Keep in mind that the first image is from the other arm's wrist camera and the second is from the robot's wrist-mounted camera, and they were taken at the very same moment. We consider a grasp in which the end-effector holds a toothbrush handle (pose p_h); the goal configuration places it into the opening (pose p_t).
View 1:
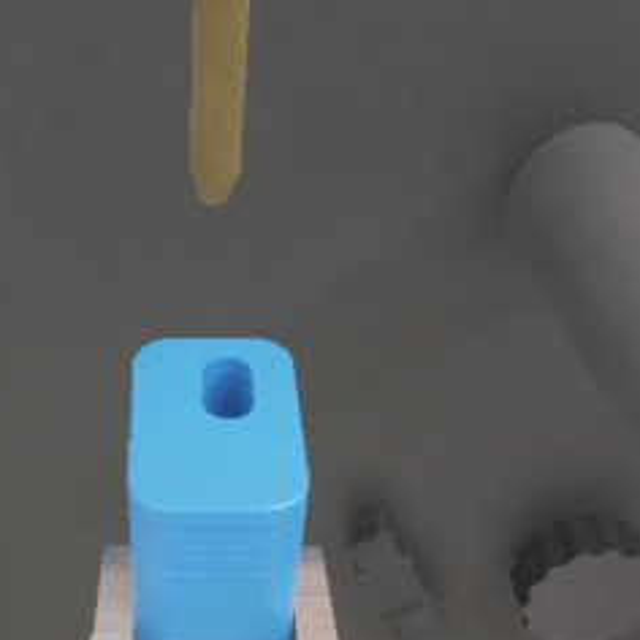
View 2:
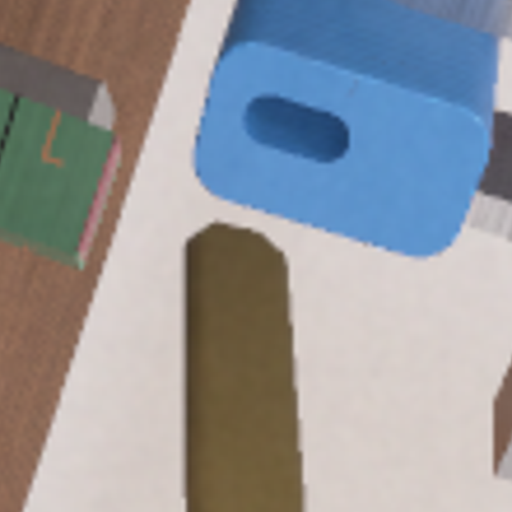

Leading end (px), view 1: [214, 185]
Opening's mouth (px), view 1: [227, 387]
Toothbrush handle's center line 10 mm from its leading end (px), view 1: [217, 92]
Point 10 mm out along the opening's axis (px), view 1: [230, 312]
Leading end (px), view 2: [234, 238]
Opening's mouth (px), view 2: [296, 129]
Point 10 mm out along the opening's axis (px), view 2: [285, 171]
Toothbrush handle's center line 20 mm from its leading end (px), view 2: [238, 347]
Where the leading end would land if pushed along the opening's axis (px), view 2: [263, 136]
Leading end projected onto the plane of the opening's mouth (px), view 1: [210, 370]
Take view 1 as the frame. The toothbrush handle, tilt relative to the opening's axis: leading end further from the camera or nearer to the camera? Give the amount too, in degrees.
Further, 10 degrees
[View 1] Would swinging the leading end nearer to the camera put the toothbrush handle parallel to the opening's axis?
Yes
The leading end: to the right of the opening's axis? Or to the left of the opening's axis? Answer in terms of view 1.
Left
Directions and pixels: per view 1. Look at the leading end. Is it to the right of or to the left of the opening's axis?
Left
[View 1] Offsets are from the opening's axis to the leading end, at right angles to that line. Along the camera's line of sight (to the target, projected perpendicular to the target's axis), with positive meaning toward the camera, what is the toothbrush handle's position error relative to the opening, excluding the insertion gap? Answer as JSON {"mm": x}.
{"mm": -3.5}
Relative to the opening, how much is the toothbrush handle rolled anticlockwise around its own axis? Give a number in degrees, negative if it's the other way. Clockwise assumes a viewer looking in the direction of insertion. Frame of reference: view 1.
-1
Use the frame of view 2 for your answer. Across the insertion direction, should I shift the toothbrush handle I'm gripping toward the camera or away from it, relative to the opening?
I should shift it toward the camera.
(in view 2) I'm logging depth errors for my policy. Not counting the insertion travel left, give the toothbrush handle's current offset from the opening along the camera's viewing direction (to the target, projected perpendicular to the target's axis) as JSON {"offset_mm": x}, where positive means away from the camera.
{"offset_mm": 2.0}
